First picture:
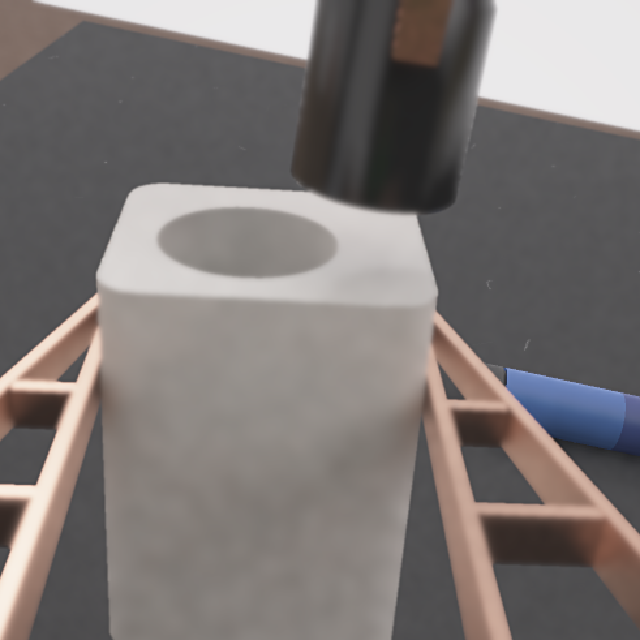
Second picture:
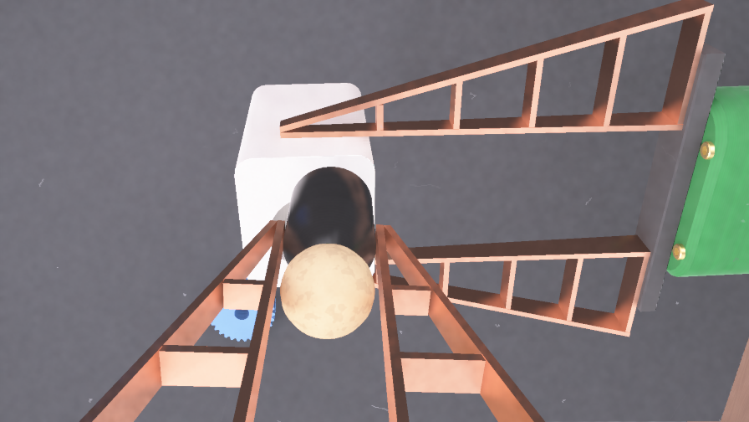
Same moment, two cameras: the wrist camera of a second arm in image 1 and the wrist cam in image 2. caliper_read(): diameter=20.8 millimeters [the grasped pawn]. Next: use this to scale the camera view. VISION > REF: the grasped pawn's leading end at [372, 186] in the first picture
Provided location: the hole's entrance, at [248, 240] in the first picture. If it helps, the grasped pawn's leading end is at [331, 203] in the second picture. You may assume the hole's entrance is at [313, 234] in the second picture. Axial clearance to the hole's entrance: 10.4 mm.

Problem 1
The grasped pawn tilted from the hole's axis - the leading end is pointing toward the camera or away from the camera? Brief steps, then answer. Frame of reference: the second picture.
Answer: If it were straight, the grasped pawn would be seen about 29° from end-on
It's seen about 24° from end-on
Its back end leans 29 - 24 = 5° toward the camera, so its leading end points away from the camera
=> Away
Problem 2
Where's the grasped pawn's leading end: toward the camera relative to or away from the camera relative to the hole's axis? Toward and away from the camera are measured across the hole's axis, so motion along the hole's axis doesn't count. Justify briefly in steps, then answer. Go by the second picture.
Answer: The second picture: leading end at [331, 203], hole at [313, 234]
The first picture: leading end at [372, 186], hole at [248, 240]
Let g be the gap along the axis, d the offset away from the second picture's camera, and s the offset to the right in the second picture
s ≈ 5.1 mm
In the second picture it looks -7.7 mm out along the axis: 0.53 g + 0.85 d - 0.02 s = -7.7
In the first picture it looks 7.3 mm out along the axis: 0.92 g + 0.02 d - 0.39 s = 7.3
Solving: g = 10.4 mm, d = -15.4 mm
=> Toward
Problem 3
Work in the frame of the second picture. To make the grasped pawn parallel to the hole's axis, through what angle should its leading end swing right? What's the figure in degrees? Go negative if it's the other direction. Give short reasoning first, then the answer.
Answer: Leading end at [331, 203]
50 mm back along its center line: [326, 315]
If it were straight, that would be at [338, 334]
The difference has a component of 11.1 px left
At about 5.37 px/mm, that's 11.1 / 5.37 = 2.1 mm
Its back end leans asin(2.1 / 50) = 2° that way, so its leading end points right
=> -2
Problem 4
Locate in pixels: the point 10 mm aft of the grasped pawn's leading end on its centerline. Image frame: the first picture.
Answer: [387, 107]
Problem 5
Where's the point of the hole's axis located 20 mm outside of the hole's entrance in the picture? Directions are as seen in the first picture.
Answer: [253, 90]
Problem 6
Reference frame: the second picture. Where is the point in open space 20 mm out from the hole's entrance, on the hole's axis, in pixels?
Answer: [313, 276]
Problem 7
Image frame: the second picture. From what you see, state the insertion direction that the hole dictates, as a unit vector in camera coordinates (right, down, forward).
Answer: [-0.08, -0.50, 0.86]
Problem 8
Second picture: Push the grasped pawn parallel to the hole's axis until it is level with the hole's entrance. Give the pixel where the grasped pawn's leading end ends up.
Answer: [330, 184]
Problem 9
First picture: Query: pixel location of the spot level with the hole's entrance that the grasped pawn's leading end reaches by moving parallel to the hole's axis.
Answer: [365, 262]
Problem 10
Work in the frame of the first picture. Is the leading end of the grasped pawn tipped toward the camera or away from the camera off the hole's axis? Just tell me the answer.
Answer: Toward
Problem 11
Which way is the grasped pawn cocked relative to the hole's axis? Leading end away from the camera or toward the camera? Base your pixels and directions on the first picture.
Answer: Toward
